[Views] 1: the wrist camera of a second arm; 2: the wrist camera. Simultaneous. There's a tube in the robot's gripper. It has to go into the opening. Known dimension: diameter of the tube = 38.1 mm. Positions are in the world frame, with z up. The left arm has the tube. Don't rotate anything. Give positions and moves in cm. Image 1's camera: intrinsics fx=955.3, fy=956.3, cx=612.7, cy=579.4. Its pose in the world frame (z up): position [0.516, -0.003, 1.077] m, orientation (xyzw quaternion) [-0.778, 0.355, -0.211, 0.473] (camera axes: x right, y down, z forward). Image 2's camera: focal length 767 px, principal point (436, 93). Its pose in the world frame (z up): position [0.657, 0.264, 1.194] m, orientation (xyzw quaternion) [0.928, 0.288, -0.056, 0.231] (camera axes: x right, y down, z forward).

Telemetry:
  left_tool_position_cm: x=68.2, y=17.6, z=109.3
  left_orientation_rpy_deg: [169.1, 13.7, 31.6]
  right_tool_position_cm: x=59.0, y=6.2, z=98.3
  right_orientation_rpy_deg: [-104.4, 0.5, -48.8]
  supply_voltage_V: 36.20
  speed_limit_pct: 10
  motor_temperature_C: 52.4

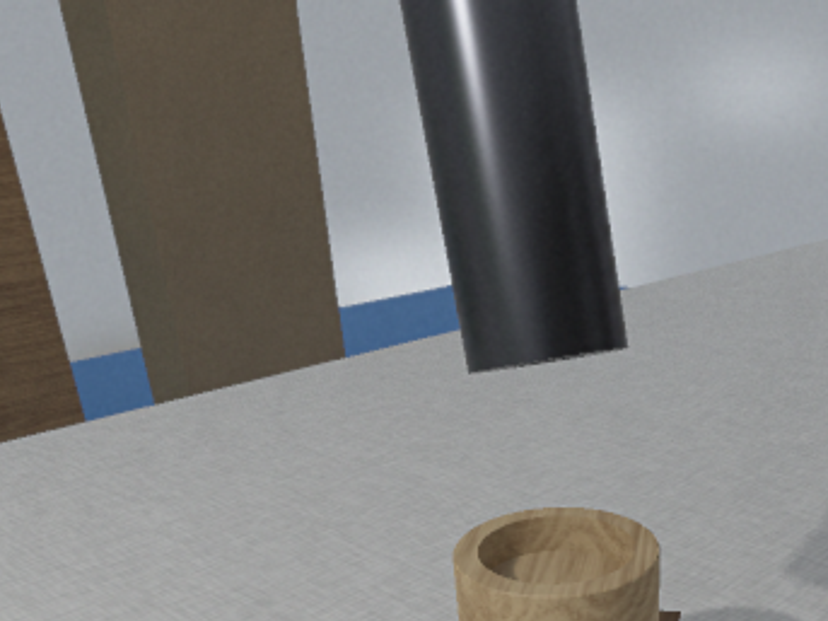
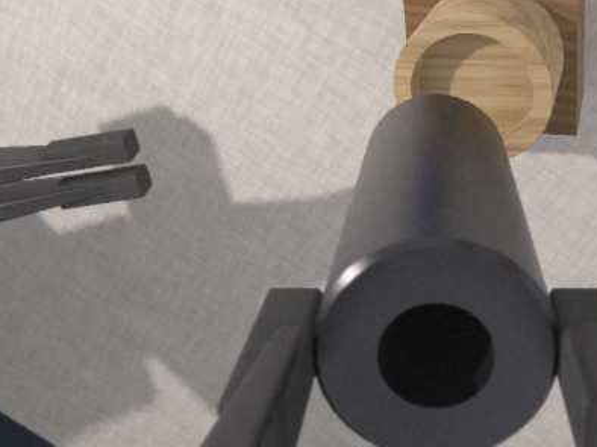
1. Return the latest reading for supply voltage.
36.20 V
